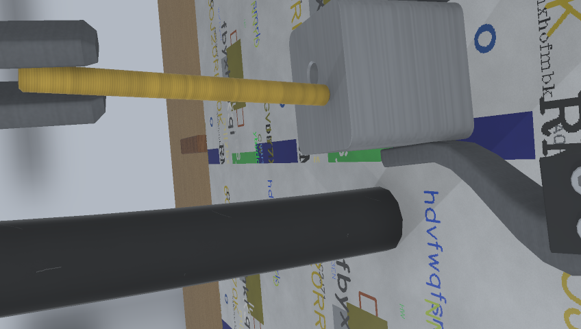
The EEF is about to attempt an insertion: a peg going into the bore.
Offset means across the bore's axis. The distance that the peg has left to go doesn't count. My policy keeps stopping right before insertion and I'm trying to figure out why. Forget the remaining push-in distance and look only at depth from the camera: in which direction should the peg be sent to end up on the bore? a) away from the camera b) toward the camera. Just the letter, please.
a
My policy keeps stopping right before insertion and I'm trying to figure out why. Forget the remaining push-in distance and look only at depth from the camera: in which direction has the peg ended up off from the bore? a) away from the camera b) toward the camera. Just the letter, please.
b
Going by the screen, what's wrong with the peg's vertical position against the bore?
It's low
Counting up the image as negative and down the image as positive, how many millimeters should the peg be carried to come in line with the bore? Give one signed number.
-4.8 mm
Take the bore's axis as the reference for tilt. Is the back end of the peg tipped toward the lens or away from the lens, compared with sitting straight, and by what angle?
Toward the lens, 8°
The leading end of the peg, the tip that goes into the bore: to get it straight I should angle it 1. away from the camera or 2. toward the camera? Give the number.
2
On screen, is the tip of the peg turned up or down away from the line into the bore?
down
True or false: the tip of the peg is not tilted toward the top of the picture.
True
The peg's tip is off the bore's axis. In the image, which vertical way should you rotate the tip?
Up
